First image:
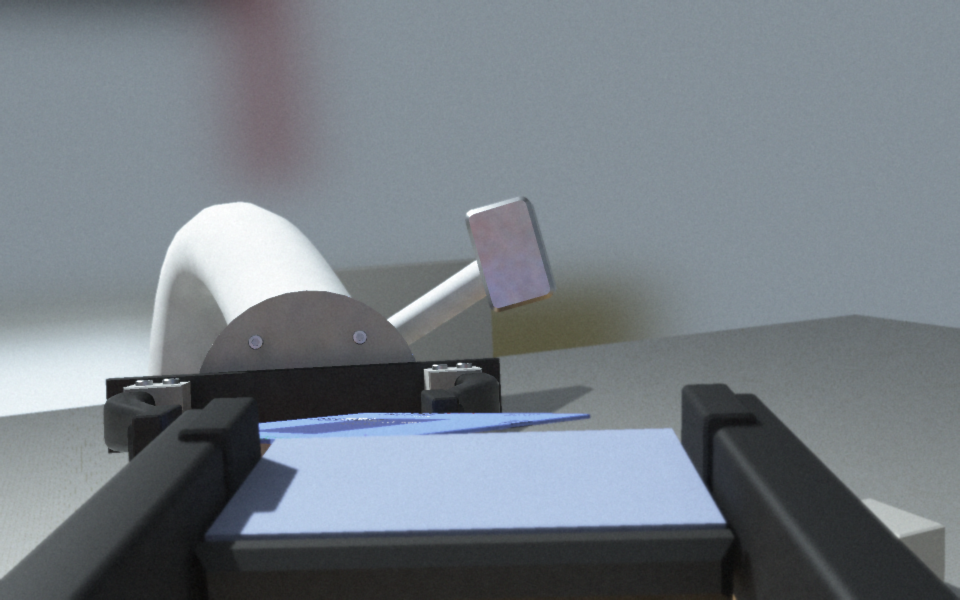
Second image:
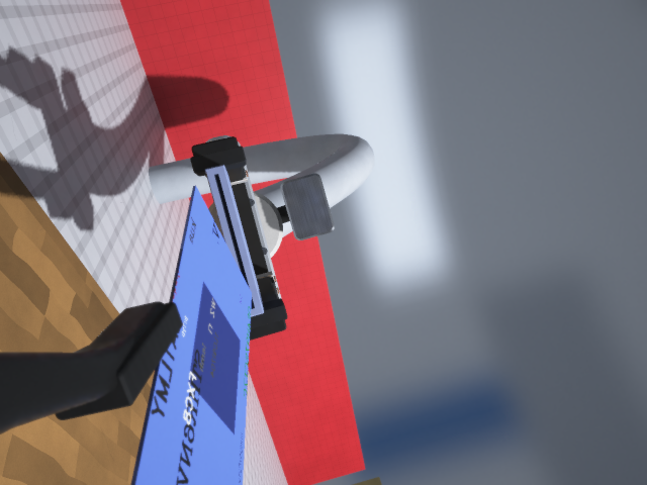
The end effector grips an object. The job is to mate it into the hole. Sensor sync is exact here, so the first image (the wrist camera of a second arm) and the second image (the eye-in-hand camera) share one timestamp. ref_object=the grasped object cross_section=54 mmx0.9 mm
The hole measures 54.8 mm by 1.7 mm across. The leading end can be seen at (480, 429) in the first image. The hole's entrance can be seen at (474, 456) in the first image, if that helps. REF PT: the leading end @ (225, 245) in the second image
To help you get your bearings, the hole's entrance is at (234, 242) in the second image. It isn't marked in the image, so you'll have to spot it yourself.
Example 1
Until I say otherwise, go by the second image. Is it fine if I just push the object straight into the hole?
Not yet. Swing the object's back end 3° right and 42° up in the image, pivoting on its leading end. Twist it 3° clockwise, as seen from its back end. Move the object 2 mm right. Then push it straight in.
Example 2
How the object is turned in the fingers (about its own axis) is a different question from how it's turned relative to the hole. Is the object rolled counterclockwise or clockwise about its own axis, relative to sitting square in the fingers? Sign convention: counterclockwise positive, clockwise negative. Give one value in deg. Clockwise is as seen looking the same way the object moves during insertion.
-1
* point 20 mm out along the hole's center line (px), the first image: (477, 417)
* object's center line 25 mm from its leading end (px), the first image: (403, 427)
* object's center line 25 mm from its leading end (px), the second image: (219, 302)
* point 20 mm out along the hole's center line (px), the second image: (233, 244)
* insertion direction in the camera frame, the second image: [-0.16, -0.05, 0.99]
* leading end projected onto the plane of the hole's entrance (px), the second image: (228, 242)
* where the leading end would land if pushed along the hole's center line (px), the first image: (477, 471)
